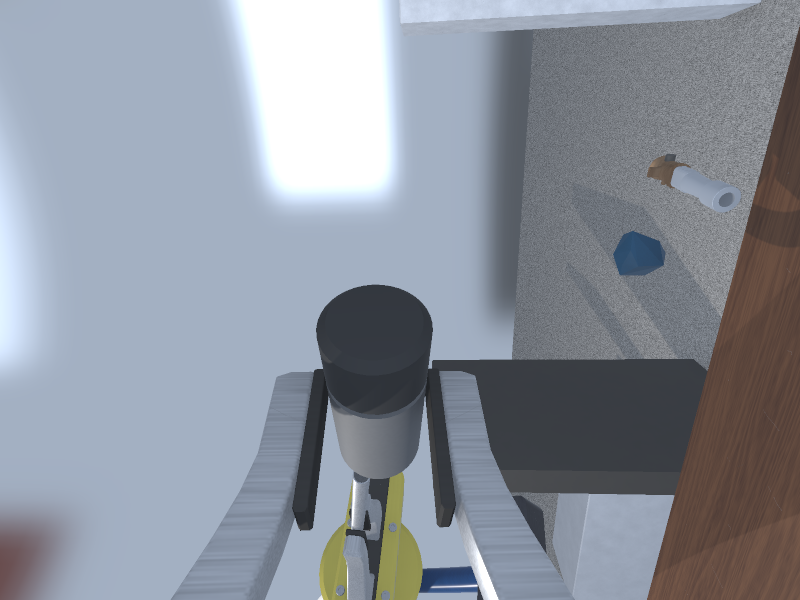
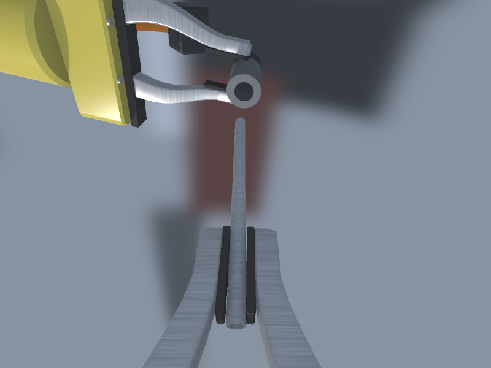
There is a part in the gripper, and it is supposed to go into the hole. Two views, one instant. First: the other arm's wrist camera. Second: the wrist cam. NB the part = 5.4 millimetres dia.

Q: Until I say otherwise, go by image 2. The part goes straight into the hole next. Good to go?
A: Not yet. Tilt the part's tail end 4° to the left and 4° toward the viewer, pivoting on its tip. Move the part 6 mm toward the viewer. Then push it straight in.
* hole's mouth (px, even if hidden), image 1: x=379, y=439
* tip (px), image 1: x=361, y=474
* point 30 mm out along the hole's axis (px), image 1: x=381, y=481
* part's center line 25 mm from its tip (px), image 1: x=359, y=496
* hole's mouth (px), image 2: x=244, y=91
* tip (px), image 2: x=240, y=121
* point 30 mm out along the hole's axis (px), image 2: x=240, y=115
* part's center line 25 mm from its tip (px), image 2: x=239, y=152
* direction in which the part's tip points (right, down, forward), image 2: [-0.01, -0.72, 0.69]
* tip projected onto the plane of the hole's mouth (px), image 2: x=243, y=101
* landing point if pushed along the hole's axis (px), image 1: x=356, y=437
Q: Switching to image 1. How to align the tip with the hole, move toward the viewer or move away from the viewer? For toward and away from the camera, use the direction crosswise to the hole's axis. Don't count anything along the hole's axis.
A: toward
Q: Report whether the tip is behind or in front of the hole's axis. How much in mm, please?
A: 1 mm behind
